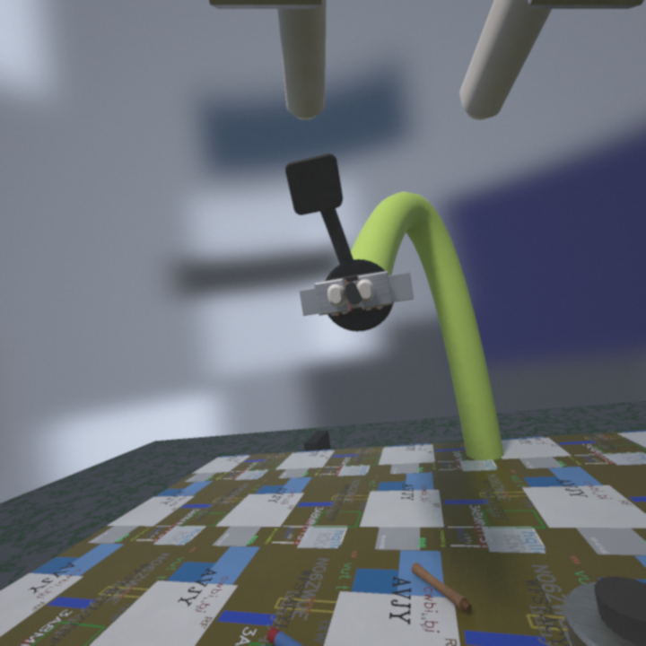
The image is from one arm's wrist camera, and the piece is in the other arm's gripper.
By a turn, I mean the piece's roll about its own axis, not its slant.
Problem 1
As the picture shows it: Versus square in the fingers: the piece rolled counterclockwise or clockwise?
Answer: Counterclockwise
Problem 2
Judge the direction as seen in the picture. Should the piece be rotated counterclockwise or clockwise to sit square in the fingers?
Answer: Clockwise
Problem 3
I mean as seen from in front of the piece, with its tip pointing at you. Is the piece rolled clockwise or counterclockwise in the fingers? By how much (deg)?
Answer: Counterclockwise, 16°
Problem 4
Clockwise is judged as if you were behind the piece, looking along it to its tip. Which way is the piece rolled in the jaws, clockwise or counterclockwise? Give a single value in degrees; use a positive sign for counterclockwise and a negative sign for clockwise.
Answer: -16
